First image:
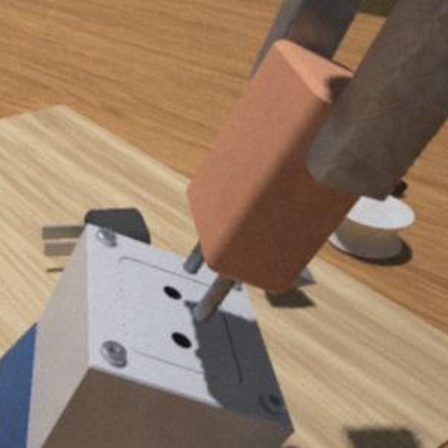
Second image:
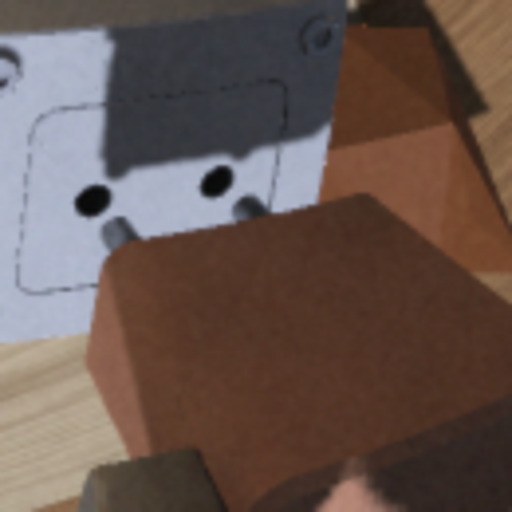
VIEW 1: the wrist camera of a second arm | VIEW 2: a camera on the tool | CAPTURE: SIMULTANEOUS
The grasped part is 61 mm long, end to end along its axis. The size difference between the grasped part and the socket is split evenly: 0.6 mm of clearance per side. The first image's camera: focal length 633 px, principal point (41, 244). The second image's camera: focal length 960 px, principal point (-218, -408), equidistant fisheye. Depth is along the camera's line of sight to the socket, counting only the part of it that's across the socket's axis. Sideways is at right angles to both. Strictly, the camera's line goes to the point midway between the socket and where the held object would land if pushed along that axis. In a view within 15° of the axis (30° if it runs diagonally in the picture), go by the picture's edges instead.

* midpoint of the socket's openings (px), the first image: (176, 315)
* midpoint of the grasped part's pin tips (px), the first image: (194, 292)
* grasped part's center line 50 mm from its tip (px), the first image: (309, 123)
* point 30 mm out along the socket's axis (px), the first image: (236, 226)
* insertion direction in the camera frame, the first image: [-0.35, 0.76, 0.54]
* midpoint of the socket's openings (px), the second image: (156, 192)
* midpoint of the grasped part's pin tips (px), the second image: (180, 217)
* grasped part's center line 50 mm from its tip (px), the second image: (366, 445)
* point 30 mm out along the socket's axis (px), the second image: (244, 304)
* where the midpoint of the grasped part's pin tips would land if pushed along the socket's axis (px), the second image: (158, 189)
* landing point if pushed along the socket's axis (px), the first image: (178, 316)
